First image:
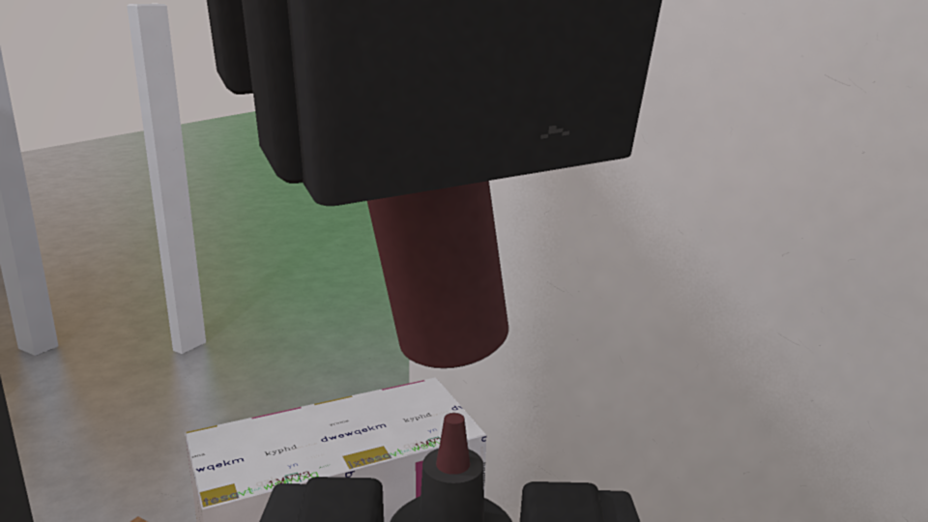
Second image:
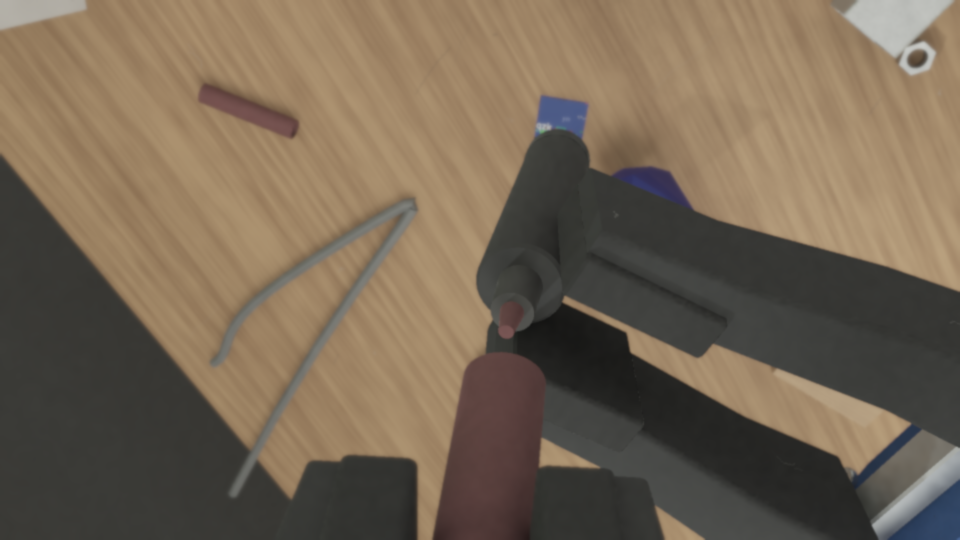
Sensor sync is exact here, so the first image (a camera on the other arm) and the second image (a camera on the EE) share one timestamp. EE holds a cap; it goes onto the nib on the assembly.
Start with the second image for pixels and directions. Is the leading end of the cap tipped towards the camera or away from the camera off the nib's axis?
Towards
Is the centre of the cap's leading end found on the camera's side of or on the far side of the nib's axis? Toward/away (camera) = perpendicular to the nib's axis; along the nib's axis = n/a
Far side
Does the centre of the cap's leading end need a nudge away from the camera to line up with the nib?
No
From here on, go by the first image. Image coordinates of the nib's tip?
[454, 418]
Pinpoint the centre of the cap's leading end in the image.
[454, 336]
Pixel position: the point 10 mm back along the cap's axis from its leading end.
[438, 249]
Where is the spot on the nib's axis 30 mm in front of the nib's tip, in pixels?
[461, 141]
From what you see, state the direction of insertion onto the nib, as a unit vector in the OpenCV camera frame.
[-0.03, 0.94, 0.35]
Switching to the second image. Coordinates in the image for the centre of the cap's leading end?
[504, 380]
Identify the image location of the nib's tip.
[506, 332]
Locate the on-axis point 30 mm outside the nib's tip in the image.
[464, 469]
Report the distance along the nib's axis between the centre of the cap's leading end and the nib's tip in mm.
11 mm
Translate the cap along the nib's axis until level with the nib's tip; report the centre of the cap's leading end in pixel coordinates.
[515, 338]
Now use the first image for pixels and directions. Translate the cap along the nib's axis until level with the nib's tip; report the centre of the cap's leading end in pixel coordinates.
[452, 427]
